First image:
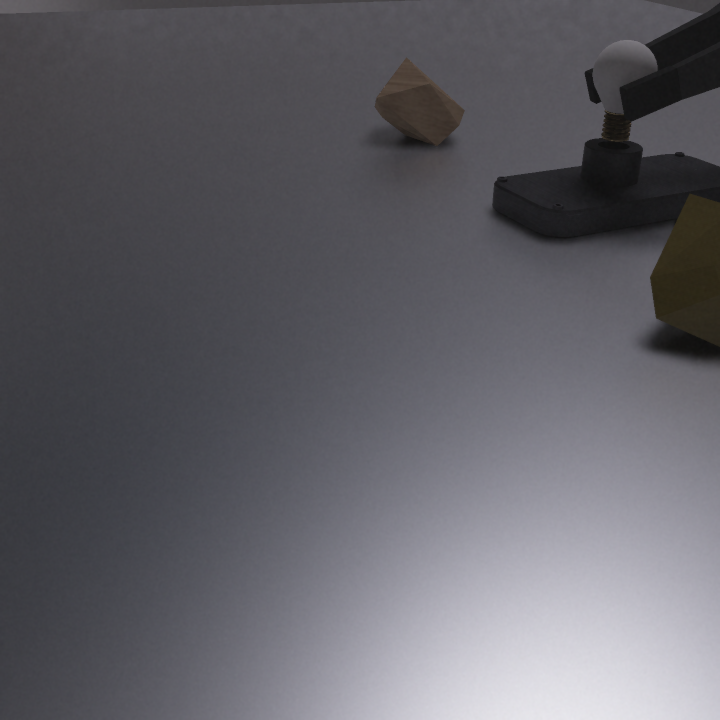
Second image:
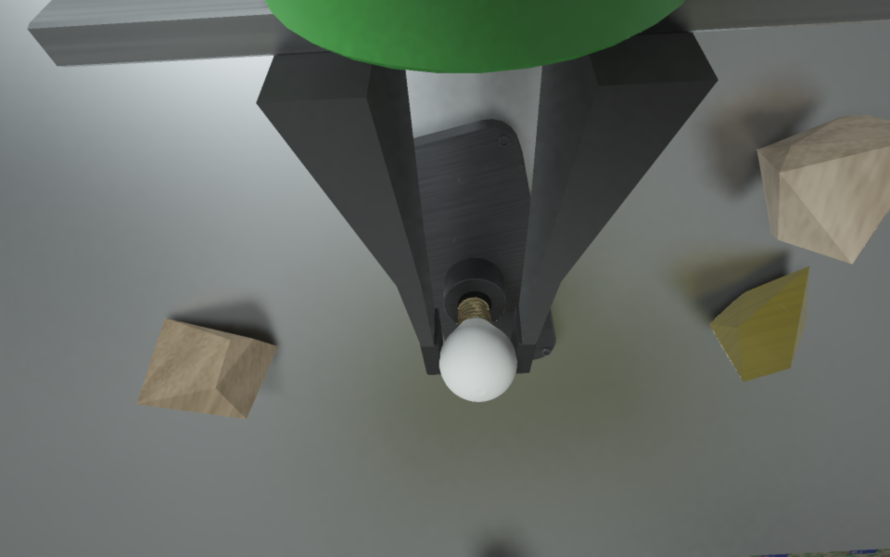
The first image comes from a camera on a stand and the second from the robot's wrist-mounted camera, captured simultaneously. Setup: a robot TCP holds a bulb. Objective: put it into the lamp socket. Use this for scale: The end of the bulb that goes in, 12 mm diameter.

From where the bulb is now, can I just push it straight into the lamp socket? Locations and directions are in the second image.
Not yet. Move the bulb 0.6 mm to the right. Then guide it straight in.

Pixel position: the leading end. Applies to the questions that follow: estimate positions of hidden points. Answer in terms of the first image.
(615, 138)

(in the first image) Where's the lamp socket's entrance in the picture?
(613, 145)

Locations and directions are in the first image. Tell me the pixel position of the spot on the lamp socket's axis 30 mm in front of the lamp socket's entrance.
(624, 72)

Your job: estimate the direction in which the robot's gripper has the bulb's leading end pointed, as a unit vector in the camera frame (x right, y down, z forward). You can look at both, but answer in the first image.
[-0.02, 0.87, 0.50]

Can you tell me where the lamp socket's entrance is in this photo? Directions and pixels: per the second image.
(474, 304)

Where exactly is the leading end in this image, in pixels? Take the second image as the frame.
(473, 308)

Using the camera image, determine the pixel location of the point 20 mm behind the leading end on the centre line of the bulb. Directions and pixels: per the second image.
(476, 346)

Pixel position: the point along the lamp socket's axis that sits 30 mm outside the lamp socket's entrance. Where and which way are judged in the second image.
(477, 361)

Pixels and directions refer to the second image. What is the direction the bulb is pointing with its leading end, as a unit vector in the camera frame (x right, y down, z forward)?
[0.00, -0.59, 0.80]

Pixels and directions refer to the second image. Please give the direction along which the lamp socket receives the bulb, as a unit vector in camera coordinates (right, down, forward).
[0.03, -0.58, 0.81]

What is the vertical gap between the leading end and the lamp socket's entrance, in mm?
3.0 mm

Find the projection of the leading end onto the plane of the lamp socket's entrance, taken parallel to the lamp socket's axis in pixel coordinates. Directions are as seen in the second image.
(473, 303)

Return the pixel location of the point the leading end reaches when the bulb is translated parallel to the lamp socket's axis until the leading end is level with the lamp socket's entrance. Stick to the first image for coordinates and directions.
(614, 144)

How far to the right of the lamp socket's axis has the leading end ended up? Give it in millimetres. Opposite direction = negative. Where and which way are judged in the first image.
0.0
